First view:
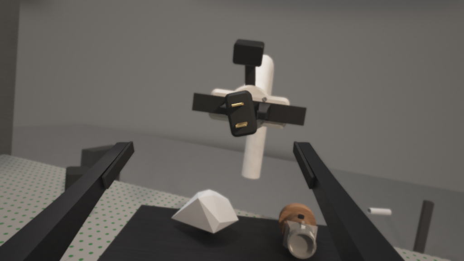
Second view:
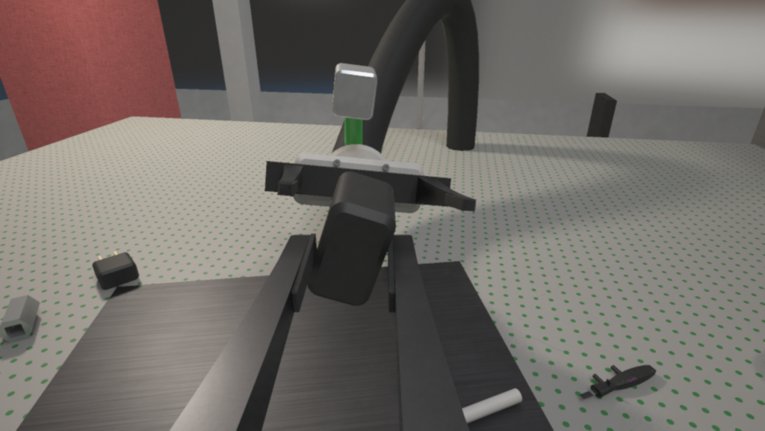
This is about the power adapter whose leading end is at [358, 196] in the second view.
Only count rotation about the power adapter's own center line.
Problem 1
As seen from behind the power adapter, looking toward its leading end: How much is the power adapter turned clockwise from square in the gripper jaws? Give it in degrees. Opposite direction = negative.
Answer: +19
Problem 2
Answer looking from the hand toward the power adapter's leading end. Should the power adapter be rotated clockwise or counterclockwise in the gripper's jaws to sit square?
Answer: Counterclockwise
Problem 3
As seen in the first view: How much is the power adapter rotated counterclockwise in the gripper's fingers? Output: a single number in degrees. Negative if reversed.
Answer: +19
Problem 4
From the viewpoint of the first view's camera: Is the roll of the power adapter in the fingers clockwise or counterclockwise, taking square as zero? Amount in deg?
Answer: Counterclockwise, 19°
